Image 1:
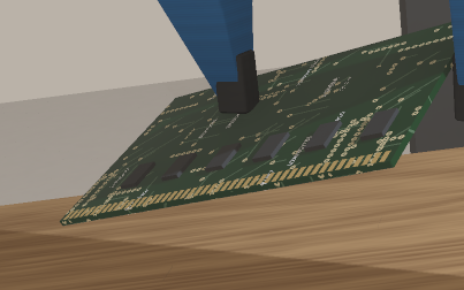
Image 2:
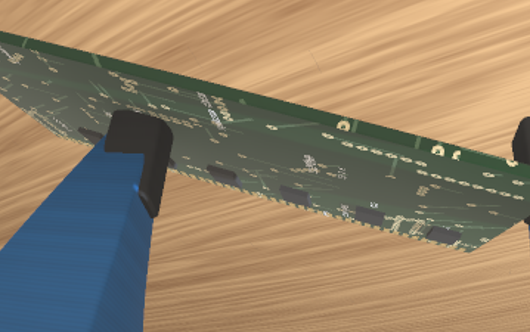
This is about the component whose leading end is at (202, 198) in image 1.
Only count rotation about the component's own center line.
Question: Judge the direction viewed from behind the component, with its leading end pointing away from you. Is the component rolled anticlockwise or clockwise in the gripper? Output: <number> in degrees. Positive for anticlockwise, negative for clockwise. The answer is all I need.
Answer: -14
